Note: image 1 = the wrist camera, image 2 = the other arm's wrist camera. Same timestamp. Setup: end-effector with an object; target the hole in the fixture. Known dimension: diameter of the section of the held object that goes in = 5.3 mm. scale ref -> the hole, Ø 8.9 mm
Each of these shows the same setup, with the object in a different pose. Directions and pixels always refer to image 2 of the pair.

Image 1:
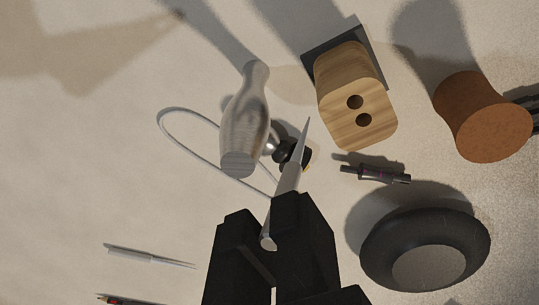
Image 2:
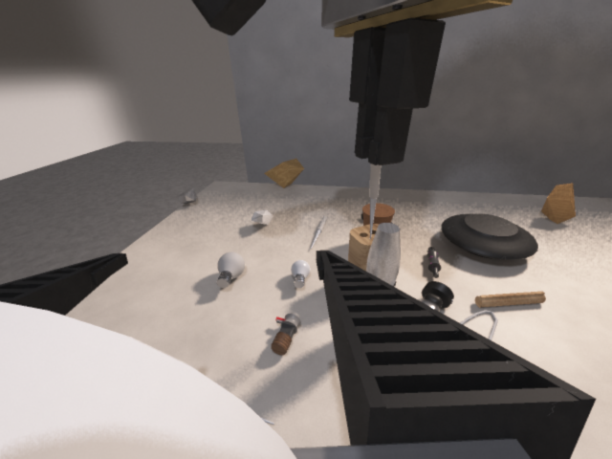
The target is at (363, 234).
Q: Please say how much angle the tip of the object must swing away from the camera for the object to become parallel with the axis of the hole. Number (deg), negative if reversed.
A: -11

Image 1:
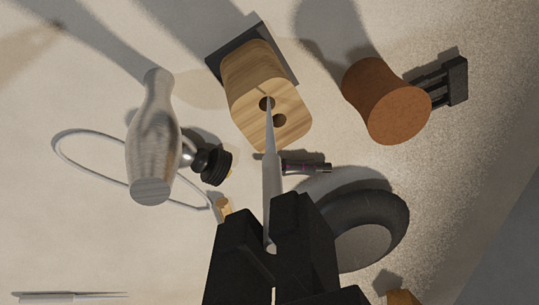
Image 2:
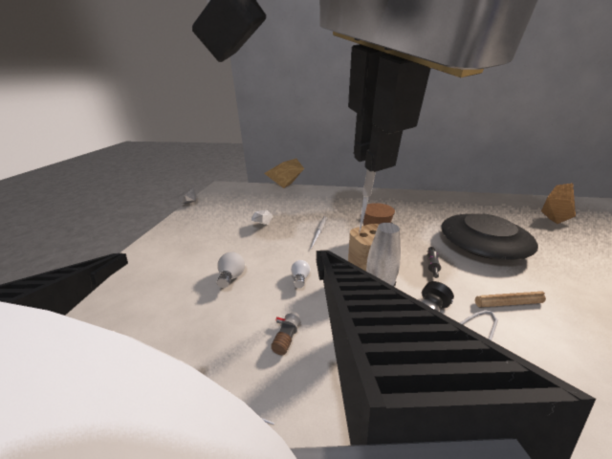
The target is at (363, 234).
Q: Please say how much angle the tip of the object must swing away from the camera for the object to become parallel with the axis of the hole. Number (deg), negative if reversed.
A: -10
